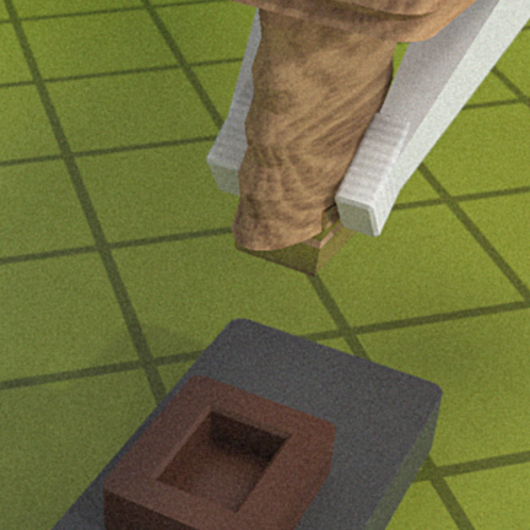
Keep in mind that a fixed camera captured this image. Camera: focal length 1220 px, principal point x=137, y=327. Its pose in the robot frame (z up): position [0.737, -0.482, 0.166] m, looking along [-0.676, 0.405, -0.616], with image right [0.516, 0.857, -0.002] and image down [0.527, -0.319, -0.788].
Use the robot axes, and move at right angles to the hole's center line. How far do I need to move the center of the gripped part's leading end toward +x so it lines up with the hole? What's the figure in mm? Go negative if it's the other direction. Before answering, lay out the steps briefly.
Move to the right ≈ -9.4 mm, along [0.62, 0.79, 0.00]
Move further from the camera ≈ -1.6 mm, along [-0.79, 0.62, 0.00]
x: -9.4 × 0.62 + -1.6 × -0.79 = -4.6 mm
So: -4.6
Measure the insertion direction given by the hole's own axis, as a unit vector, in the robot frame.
[0.00, 0.00, -1.00]
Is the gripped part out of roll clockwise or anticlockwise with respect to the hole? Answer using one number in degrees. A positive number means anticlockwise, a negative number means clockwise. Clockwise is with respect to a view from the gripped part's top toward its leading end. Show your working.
Across its leading end, its midline runs from x=263, y=226 to x=337, y=251
Matched to the hole, that would run from x=262, y=226 to x=338, y=251
So it's rolled about 1° clockwise
So: -1
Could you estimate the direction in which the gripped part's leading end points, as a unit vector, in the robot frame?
[0.02, -0.09, -1.00]
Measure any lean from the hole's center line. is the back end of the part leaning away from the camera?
yes
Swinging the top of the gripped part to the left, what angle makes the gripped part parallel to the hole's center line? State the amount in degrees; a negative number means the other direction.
3
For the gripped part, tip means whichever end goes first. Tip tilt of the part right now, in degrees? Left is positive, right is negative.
+3°
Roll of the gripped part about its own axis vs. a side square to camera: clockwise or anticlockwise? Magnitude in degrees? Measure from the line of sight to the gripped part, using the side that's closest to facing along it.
Clockwise, 20°
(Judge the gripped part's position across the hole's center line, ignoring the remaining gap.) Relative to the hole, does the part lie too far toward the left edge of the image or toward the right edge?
It lies too far toward the right edge.
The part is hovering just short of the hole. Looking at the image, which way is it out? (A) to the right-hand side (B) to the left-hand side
A
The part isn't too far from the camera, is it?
Yes, it is.
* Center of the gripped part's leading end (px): x=300, y=238
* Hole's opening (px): x=222, y=455
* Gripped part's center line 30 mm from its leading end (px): x=331, y=41
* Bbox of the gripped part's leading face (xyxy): [236, 204, 360, 276]
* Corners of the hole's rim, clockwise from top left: x=211, y=407, x=286, y=435, x=234, y=508, x=155, y=475
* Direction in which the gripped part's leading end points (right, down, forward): [-0.06, 0.82, 0.56]
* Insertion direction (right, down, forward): [0.00, 0.79, 0.62]
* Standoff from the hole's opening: 43.0 mm
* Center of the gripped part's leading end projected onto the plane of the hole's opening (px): x=279, y=453
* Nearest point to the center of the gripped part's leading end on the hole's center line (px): x=234, y=240
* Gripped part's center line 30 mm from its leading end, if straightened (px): x=318, y=46
